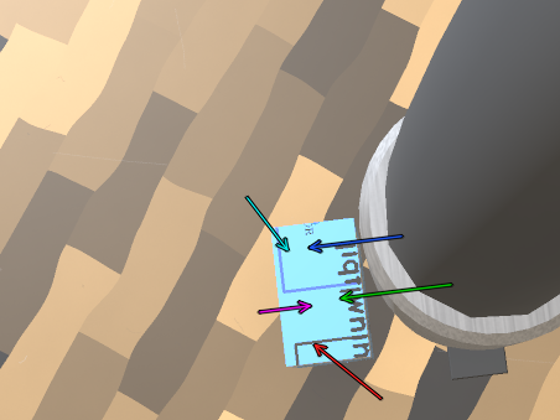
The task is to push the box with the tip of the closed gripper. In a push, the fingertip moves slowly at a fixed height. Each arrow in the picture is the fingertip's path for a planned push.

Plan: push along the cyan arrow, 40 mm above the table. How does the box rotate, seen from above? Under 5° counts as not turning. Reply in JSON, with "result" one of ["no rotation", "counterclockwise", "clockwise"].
{"result": "no rotation"}
